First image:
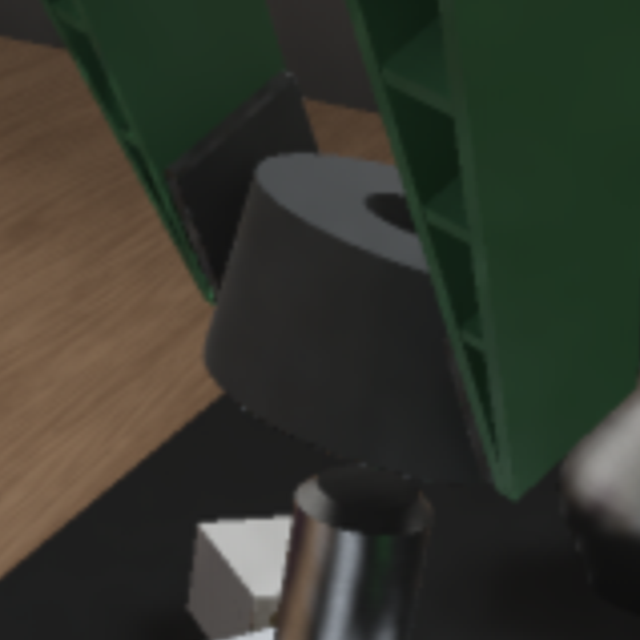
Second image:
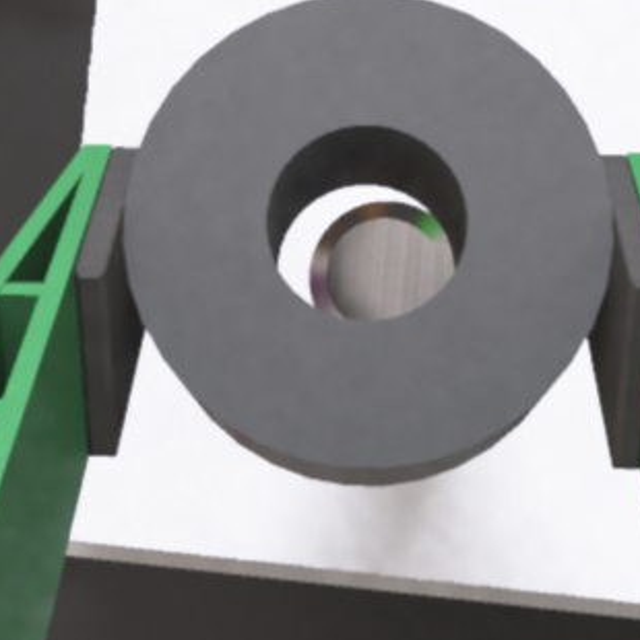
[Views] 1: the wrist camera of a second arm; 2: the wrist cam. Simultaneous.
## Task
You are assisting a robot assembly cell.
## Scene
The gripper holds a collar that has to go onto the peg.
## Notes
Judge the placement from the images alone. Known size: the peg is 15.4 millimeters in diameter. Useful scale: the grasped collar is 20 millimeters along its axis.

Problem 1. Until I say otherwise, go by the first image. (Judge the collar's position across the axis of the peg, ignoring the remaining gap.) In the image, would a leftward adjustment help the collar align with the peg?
No
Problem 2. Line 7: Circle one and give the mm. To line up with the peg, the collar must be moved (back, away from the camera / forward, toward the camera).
Forward, toward the camera, 0.7 mm
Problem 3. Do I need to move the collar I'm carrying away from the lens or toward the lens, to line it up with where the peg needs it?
I need to move it toward the lens.
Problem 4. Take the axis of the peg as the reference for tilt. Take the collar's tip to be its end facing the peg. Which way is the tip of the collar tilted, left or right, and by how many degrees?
Left, 9 degrees
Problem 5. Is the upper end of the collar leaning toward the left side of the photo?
No
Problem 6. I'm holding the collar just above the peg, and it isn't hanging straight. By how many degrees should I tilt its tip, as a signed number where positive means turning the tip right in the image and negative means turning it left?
9°
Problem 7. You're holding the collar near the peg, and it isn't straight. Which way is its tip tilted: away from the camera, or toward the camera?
toward
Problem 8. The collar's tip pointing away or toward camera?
toward
